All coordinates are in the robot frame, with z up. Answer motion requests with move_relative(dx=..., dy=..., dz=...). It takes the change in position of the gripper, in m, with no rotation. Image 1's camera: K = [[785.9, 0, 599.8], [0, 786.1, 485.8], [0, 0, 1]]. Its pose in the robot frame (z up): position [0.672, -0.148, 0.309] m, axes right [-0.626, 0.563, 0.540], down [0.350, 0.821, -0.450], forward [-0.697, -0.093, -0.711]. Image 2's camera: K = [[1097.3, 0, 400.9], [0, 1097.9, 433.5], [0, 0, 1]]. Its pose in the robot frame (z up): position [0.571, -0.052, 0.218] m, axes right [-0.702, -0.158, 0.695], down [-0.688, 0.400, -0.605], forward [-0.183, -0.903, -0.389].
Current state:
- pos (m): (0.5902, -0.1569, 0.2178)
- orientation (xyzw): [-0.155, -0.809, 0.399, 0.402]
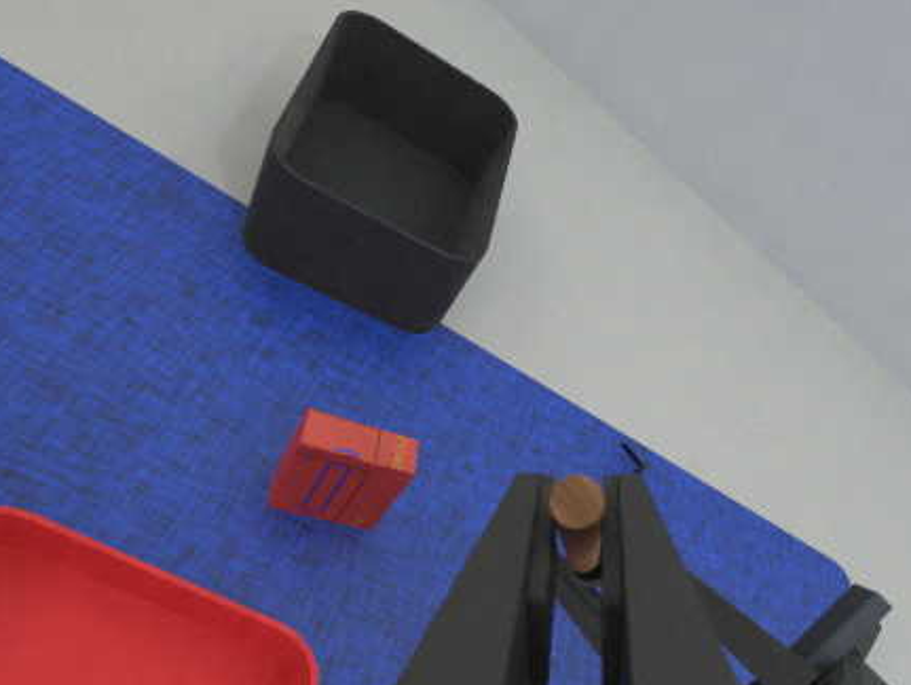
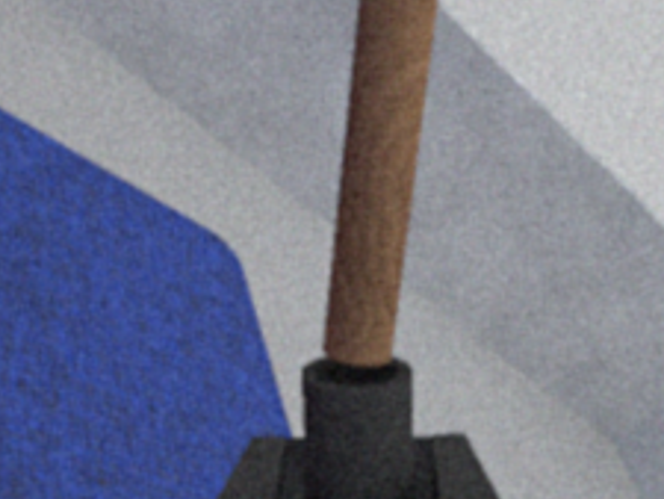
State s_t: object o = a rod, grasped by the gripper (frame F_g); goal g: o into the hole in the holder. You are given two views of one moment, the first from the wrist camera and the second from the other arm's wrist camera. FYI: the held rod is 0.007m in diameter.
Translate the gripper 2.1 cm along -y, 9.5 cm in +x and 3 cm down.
move_relative(dx=0.0950, dy=-0.0210, dz=-0.0300)
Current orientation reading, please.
[-0.155, -0.809, 0.399, 0.402]
